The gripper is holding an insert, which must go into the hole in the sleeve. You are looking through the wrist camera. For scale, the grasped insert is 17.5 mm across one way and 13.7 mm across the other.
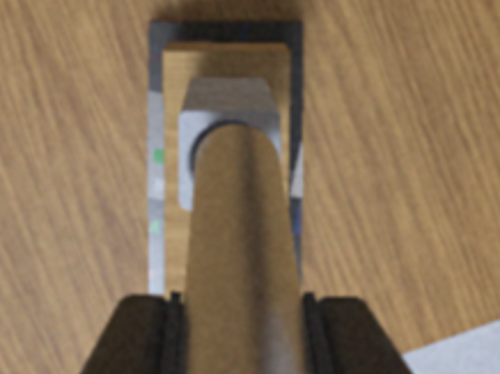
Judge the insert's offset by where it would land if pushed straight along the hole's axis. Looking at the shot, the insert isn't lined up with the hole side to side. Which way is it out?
Right

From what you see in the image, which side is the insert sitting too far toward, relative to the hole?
The right

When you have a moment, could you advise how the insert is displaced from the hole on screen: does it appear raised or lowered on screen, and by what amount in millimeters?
Raised, 2.4 mm

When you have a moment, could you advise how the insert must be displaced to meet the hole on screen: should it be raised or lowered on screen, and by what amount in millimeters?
Lowered, 2.4 mm

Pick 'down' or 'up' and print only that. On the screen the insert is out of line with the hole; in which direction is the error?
up

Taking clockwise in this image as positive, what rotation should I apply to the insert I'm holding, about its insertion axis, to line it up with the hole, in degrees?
+21°

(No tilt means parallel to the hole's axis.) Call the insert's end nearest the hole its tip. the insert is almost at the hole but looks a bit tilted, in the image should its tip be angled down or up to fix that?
its tip should be angled down.

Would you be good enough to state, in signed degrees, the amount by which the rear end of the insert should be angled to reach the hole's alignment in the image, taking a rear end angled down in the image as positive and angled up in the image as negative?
-11°
